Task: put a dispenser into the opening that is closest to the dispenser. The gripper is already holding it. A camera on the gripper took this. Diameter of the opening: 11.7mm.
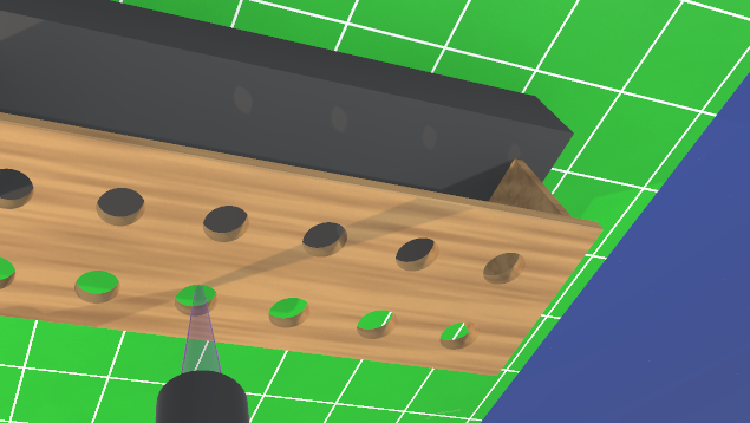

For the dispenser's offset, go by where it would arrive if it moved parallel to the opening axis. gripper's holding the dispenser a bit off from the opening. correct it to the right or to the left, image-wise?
to the left

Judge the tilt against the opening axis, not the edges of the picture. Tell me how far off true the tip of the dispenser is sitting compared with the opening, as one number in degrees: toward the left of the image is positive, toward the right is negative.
-5°

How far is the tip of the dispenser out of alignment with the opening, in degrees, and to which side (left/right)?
5 degrees, right

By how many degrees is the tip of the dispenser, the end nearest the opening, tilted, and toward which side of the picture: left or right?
5° to the right

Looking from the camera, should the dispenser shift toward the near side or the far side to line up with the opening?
Far side

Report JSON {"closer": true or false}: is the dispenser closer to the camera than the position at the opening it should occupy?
{"closer": true}

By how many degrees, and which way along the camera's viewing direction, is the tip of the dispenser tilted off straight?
7° away from the camera

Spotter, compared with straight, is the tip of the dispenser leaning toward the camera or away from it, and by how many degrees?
Away from the camera, 7°

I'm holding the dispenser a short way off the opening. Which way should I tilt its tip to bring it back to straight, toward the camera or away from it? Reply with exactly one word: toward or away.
toward
